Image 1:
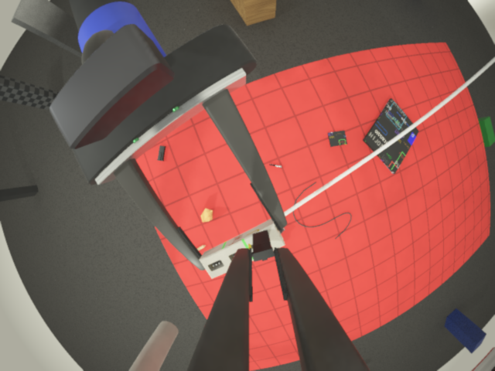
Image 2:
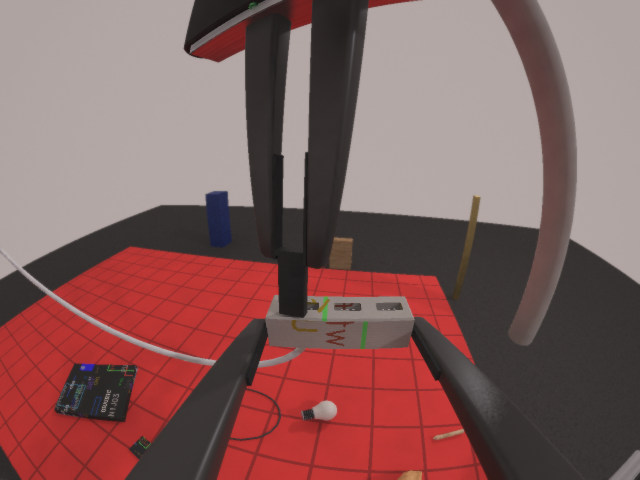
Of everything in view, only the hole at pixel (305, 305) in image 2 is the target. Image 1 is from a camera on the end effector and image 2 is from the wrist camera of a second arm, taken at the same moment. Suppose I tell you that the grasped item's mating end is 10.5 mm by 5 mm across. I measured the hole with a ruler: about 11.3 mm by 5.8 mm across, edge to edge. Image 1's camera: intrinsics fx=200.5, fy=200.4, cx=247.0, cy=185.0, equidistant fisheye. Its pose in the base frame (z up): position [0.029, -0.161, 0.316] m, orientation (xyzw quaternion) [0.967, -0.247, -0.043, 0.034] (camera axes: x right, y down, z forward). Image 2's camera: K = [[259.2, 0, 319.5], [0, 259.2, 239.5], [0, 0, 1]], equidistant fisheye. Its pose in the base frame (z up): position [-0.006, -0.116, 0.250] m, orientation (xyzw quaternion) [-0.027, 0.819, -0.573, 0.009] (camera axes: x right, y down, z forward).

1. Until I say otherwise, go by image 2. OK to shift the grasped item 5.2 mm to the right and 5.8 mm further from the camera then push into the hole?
No. Swing the grasped item's back end 3° to the left and 7° nearer to the camera, pivoting on its tip. Turn it 12° anticlockwise, as seen from its back end. Then make that move, and push it straight in.
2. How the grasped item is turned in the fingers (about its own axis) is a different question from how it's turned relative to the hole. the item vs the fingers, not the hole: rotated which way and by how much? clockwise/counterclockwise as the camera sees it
counterclockwise, 17°
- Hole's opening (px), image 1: [259, 245]
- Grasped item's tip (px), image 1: [260, 234]
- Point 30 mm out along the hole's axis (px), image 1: [260, 264]
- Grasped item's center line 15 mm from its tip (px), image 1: [262, 245]
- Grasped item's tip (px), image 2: [293, 313]
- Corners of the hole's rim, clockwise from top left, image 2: [293, 301], [319, 302], [318, 310], [291, 309]
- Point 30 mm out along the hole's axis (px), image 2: [302, 238]
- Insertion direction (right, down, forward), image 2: [0.01, 0.94, 0.34]
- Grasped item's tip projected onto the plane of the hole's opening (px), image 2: [293, 314]
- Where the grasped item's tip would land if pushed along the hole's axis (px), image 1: [260, 234]
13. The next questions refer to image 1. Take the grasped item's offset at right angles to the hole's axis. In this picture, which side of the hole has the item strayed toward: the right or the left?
It has strayed toward the right.
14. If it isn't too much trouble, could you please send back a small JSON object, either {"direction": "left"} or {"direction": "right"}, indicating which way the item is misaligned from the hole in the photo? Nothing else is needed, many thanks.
{"direction": "right"}
